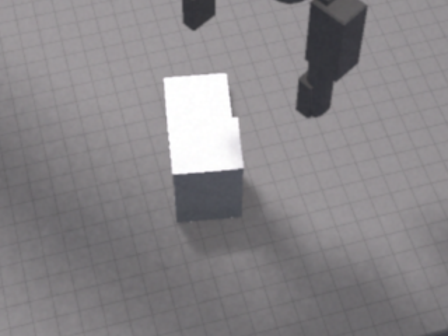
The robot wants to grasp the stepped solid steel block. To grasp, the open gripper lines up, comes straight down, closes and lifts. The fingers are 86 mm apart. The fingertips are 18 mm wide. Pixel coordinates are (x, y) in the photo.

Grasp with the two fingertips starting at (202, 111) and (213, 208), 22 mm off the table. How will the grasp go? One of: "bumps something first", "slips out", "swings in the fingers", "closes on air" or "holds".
holds
